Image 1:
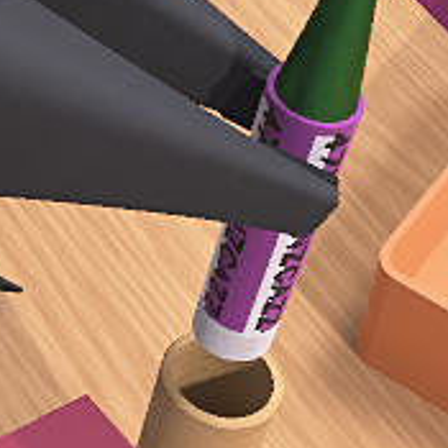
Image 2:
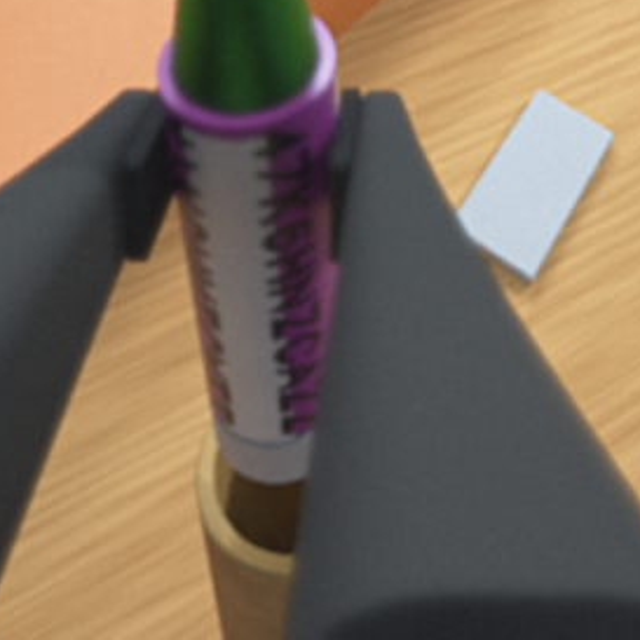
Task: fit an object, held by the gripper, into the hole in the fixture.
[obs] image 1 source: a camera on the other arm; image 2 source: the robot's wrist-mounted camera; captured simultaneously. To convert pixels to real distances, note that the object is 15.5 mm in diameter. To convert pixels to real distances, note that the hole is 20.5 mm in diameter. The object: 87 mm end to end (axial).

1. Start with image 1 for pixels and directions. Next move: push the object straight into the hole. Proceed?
Yes. It's lined up and straight, so push it straight in.
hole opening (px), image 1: (223, 376)
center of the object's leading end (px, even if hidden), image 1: (230, 333)
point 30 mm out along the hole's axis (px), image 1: (262, 268)
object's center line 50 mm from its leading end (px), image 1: (307, 119)
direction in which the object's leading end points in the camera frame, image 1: [-0.20, 0.55, 0.81]
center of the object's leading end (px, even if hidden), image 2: (283, 416)
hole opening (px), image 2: (300, 461)
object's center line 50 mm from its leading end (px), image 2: (250, 99)
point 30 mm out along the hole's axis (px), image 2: (286, 304)
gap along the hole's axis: 0.0113 m
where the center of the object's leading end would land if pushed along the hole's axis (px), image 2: (288, 470)
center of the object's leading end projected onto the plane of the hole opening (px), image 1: (217, 370)
